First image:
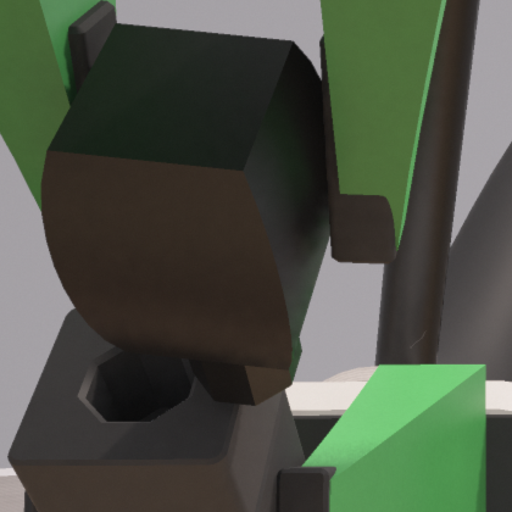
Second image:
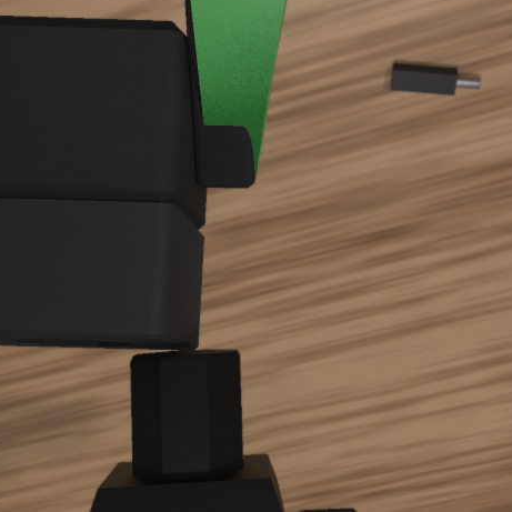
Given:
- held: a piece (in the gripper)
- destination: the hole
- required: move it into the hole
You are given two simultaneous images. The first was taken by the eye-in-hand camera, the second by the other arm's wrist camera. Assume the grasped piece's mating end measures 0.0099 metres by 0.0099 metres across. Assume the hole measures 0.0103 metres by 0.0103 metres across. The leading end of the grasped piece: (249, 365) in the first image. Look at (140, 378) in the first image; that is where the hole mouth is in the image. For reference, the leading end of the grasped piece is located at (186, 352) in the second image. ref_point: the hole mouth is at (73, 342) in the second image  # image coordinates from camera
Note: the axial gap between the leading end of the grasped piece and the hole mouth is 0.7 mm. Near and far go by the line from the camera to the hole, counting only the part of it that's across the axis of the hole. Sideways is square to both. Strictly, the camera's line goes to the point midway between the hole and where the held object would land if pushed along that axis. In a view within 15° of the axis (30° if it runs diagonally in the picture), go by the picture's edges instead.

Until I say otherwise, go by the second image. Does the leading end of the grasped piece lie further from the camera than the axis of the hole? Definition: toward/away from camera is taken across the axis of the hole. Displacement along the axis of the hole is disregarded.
No
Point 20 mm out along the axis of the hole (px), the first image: (78, 228)
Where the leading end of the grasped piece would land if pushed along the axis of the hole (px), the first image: (250, 369)
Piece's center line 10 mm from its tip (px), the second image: (189, 460)
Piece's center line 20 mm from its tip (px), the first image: (212, 229)
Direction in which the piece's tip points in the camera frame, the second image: [-0.04, -1.00, 0.08]
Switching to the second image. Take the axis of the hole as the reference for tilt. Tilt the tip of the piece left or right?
Right
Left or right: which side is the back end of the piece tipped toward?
Right
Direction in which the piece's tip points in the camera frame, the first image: [-0.04, 0.63, 0.78]
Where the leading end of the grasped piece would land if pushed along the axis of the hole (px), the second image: (186, 345)
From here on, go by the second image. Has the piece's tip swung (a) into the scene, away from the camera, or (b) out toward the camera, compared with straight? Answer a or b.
b
